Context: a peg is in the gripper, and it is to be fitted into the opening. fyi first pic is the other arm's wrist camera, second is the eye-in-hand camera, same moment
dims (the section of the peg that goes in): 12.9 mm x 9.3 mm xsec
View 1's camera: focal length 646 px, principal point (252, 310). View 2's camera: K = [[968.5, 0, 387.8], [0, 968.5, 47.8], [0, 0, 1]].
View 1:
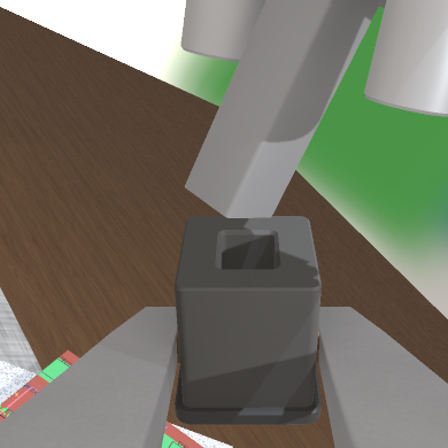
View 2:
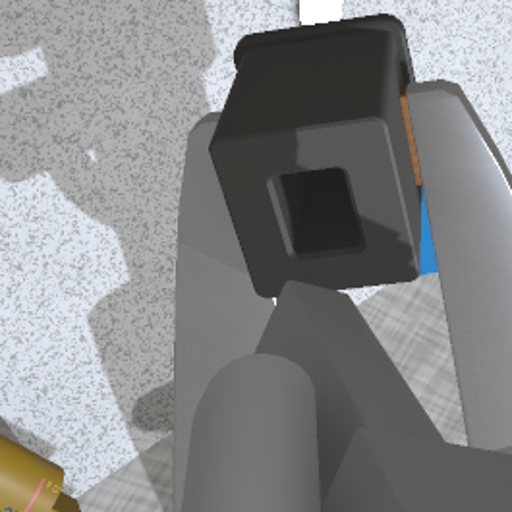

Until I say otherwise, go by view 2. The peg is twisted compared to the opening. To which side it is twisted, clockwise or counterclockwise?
Clockwise
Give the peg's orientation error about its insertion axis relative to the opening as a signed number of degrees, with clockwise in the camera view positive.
38.3°
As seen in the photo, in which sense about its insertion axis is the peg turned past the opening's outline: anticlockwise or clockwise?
clockwise
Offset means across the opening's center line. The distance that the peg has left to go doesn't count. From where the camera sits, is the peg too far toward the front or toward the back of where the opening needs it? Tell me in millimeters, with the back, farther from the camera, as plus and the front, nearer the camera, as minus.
+9.0 mm
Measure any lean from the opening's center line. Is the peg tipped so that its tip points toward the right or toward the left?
Its tip points toward the left.
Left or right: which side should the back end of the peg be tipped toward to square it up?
Left
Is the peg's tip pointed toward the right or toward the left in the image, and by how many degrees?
Toward the left, 21.3°
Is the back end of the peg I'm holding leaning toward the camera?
Yes.
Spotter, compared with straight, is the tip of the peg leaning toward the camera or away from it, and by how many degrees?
Away from the camera, 15.7°
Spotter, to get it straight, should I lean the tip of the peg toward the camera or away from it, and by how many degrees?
Toward the camera, 15.7°
